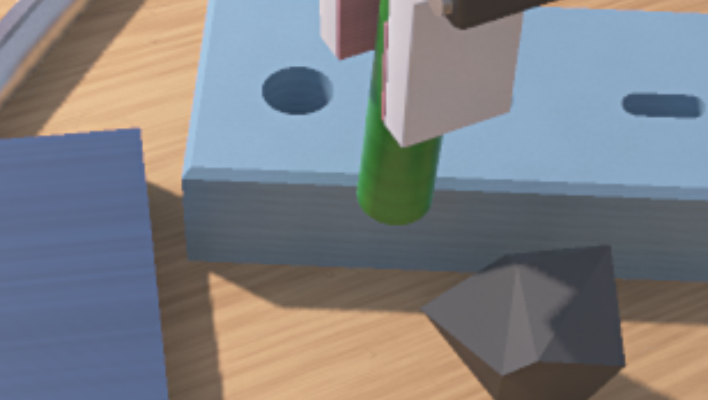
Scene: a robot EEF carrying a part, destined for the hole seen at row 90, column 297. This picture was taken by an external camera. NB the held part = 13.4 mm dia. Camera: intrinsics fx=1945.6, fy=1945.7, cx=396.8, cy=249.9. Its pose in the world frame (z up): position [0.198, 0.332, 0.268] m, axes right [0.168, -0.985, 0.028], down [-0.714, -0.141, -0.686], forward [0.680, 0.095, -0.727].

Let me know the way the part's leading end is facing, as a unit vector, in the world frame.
[0.11, 0.08, -0.99]

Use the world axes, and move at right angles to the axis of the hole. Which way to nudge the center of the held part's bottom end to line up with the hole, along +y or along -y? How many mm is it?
22.8 mm +y

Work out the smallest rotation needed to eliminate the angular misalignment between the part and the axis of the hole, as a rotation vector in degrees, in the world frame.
[-5, 7, 0]

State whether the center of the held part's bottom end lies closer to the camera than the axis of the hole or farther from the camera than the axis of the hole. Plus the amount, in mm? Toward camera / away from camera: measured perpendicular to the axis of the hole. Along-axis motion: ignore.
30.1 mm closer

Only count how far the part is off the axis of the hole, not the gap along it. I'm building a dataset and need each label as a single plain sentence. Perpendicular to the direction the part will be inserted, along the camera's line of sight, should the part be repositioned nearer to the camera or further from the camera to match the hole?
It should be repositioned further from the camera.

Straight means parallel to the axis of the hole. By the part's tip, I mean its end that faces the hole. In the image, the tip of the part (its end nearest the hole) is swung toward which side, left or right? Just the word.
left

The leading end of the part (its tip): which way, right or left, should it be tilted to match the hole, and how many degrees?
Right, 4°

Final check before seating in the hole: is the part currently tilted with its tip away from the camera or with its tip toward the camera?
It is tilted with its tip 7° away from the camera.

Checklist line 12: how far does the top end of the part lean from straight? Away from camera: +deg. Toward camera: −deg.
-7°
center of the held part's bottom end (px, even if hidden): (394, 198)
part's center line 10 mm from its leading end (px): (399, 163)
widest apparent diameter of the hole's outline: 72 px
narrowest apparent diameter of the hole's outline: 48 px
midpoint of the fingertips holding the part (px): (413, 72)
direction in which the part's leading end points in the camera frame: [-0.09, 0.59, 0.81]
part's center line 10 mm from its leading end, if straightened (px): (395, 157)
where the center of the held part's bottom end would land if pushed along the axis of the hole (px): (393, 206)
